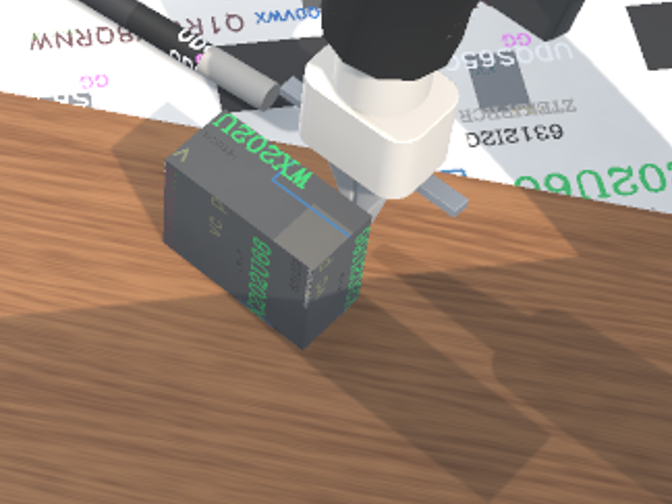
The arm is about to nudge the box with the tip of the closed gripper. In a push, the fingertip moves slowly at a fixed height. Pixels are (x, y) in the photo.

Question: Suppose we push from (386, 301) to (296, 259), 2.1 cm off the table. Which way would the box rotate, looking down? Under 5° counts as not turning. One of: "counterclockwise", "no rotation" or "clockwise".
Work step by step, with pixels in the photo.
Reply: In the photo, it goes mostly left.
The center of mass is at (263, 229). Projected to the push's height, it's at (262, 245).
The push's line passes through the center of mass.
Pushing left, through the center of mass, slides it with almost no turn.
Answer: no rotation
